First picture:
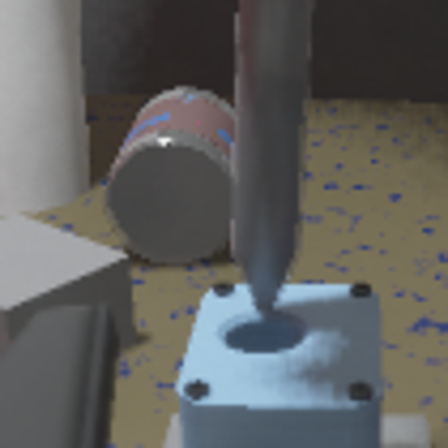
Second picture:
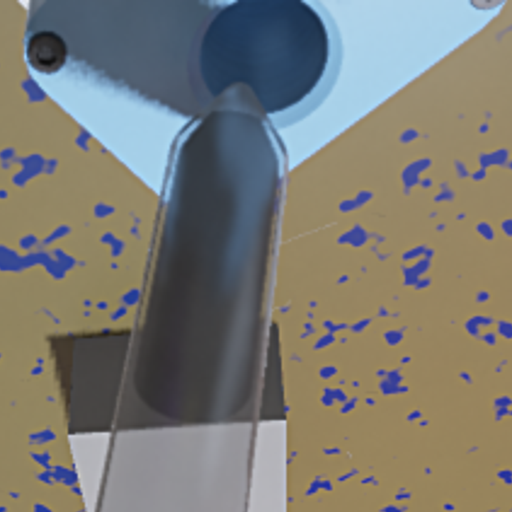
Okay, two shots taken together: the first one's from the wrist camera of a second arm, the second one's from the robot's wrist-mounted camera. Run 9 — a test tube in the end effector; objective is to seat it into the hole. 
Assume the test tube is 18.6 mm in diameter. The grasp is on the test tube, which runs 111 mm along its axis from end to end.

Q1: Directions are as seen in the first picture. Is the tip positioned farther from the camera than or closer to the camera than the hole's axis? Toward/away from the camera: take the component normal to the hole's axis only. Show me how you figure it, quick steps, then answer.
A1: The first picture: tip at [264, 312], hole at [263, 331]
The second picture: tip at [239, 95], hole at [264, 63]
Let g be the gap along the axis, d the offset away from the first picture's camera, and s the offset to the right in the first picture
s ≈ 0.4 mm
In the first picture it looks 5.0 mm out along the axis: 0.89 g + 0.46 d = 5.0
In the second picture it looks -4.5 mm across the axis (right is positive): -0.78 d - 0.63 s = -4.5
Solving: g = 2.8 mm, d = 5.4 mm
=> farther

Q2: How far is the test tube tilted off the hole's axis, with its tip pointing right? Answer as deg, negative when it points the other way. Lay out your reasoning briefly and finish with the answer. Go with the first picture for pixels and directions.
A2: Tip at [264, 312]
50 mm back along its center line: [270, 123]
If it were straight, that would be at [258, 129]
The difference has a component of 12.7 px right
At about 3.98 px/mm, that's 12.7 / 3.98 = 3.2 mm
Its tail end leans asin(3.2 / 50) = 4° that way, so its tip points left
=> -4

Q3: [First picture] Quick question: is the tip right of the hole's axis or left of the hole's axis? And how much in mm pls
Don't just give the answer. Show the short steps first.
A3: Tip at [264, 312], hole at [263, 331]
Gap along the axis ≈ 2.8 mm
Pushed straight in, it lands at [264, 321]
Its miss has a component of 1.5 px right
Scale that way ≈ 3.77 px/mm
Offset = 1.5 / 3.77 = 0.4 mm
=> 0.4 mm right

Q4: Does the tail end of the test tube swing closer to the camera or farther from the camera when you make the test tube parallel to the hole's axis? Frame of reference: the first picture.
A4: closer
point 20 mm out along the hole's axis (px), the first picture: [260, 260]
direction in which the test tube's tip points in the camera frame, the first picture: [-0.05, 0.96, 0.29]
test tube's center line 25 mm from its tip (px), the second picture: [222, 199]
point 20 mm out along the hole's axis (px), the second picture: [271, 138]
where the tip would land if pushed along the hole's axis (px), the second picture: [238, 85]

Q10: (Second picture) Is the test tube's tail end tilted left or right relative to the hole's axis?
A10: left

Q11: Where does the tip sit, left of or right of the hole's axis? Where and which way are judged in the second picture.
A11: left
